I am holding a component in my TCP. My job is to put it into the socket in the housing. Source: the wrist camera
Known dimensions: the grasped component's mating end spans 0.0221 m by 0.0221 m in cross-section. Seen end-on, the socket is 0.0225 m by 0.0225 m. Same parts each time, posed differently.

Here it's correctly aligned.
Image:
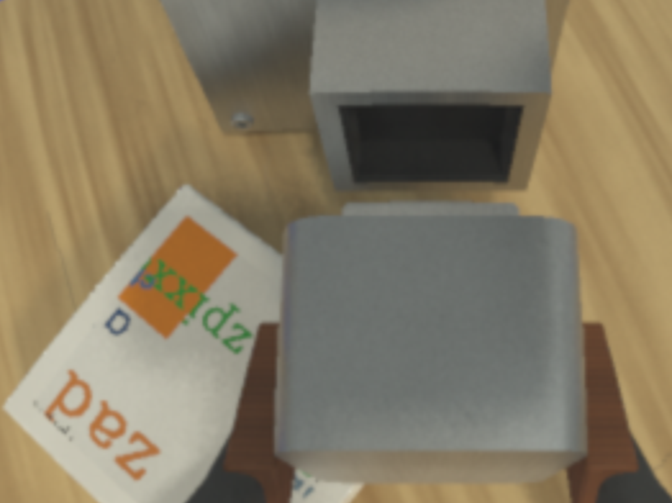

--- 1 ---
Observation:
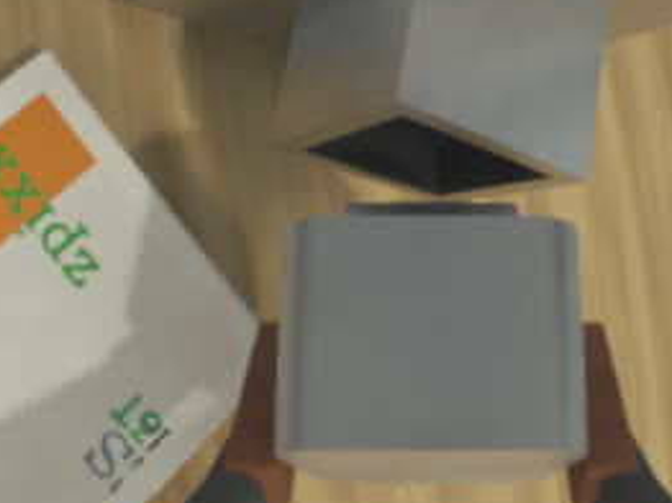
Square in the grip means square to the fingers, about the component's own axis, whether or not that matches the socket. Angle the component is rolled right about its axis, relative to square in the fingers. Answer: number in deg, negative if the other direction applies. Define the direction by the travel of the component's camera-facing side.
0
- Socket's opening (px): (423, 161)
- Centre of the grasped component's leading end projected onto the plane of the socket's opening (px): (439, 177)

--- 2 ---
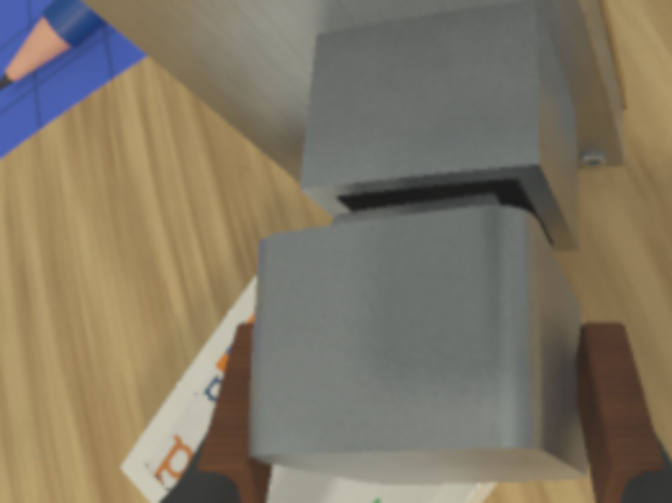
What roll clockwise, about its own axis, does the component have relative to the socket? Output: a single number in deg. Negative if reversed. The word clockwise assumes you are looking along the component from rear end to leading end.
0
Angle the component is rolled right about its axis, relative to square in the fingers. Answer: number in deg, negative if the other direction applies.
-18
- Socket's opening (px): (451, 221)
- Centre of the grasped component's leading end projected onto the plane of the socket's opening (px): (438, 222)

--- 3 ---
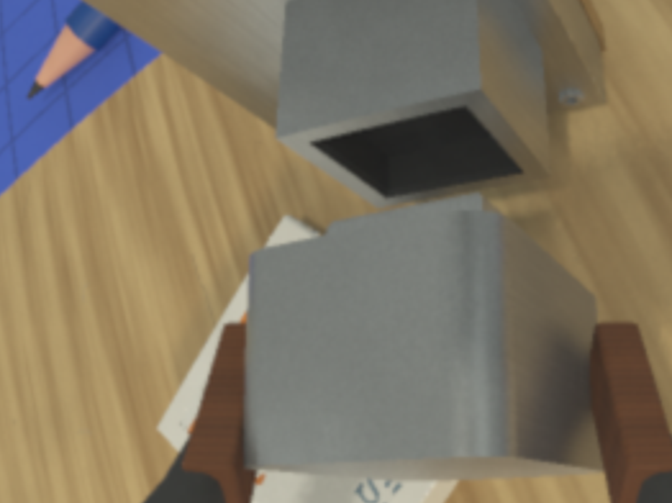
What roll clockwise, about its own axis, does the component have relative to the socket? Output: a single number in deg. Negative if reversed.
-2
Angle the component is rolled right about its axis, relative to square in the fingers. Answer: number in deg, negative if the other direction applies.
-26
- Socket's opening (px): (421, 157)
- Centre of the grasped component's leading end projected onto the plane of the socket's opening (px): (436, 142)
